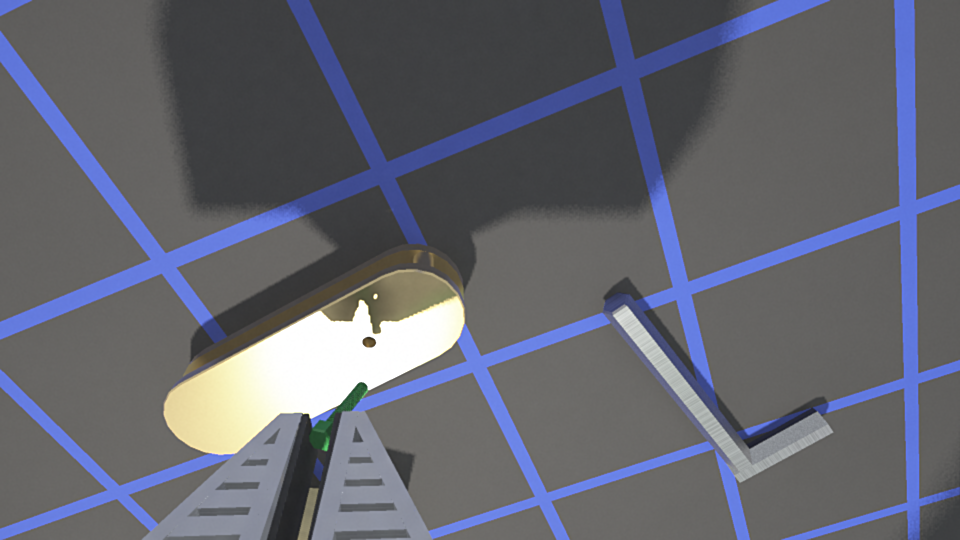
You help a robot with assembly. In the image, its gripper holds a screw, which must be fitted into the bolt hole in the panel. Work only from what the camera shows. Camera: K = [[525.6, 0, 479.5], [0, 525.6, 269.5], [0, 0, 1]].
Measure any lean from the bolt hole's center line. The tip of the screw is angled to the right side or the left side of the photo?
It is angled to the right side.

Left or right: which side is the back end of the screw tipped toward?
Left

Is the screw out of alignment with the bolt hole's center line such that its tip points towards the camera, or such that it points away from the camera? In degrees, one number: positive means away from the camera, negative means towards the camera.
1

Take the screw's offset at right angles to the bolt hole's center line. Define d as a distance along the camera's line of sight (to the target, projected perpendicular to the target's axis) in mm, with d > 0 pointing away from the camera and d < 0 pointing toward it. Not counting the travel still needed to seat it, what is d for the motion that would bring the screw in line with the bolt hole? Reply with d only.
-4

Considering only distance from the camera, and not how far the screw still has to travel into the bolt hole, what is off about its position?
It is too far from the camera

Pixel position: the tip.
(362, 386)

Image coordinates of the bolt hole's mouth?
(369, 342)

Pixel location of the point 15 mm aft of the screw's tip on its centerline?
(329, 428)

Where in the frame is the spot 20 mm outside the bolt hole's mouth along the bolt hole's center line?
(356, 397)

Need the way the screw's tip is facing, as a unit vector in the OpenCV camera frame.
[0.24, -0.34, 0.91]

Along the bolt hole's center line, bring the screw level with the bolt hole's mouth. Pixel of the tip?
(369, 356)

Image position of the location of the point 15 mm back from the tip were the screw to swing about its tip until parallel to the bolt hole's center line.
(351, 435)

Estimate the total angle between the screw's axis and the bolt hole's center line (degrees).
18°
